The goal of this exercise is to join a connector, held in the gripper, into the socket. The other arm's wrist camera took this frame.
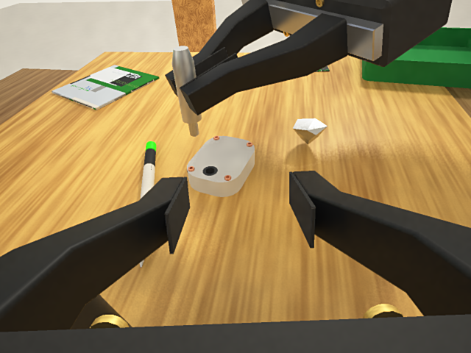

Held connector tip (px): (194, 135)
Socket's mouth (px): (210, 170)
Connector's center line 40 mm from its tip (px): (183, 68)
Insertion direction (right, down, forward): [0.05, 0.75, 0.66]
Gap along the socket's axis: 22.2 mm
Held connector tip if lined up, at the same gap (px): (206, 141)
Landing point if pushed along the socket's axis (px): (199, 164)
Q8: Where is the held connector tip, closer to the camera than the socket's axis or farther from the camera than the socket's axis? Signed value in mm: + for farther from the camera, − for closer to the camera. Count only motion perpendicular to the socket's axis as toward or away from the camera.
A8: 8.5
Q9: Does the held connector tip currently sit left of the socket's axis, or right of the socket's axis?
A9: Left
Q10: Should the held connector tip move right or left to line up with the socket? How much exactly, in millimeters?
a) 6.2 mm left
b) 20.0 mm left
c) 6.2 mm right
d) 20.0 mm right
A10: c
